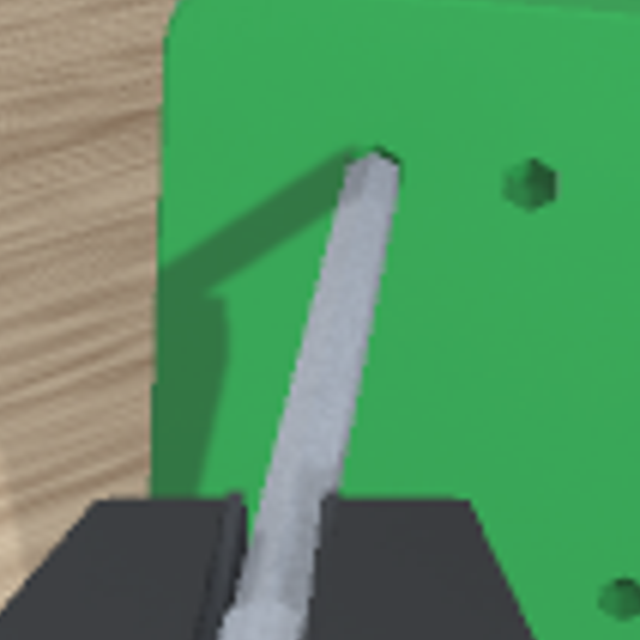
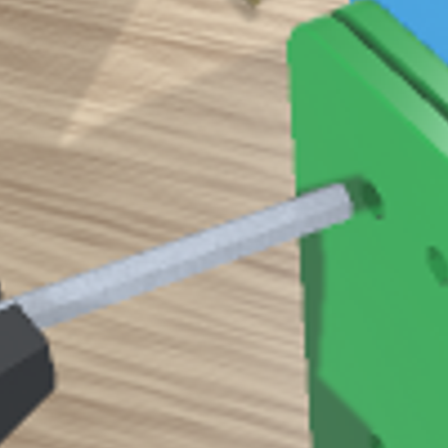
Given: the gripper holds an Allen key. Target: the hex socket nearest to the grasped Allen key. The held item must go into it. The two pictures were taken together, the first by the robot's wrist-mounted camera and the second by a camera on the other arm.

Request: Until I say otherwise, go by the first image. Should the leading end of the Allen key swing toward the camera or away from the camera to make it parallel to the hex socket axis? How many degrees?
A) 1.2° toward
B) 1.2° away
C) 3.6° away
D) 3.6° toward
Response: D
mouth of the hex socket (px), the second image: (372, 200)
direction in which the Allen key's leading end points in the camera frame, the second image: [0.86, -0.34, 0.39]
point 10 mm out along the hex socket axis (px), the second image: (289, 238)
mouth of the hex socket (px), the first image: (373, 171)
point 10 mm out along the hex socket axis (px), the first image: (363, 253)

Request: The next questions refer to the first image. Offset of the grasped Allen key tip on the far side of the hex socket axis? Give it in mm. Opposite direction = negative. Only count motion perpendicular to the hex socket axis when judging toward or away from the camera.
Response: -1.9
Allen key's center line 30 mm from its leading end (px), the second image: (73, 296)
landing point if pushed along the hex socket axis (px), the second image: (372, 187)

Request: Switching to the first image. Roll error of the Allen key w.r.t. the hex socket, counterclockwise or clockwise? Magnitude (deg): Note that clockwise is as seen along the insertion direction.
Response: Unclear from this view: somewhere between 14.0° clockwise and 16.0° counterclockwise. A closer look or another angle would help.
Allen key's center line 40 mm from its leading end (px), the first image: (277, 596)

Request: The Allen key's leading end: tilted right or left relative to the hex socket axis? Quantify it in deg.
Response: right, 2.9°
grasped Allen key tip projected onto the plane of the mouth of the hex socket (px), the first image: (377, 149)
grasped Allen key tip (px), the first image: (373, 176)
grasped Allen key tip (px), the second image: (343, 200)
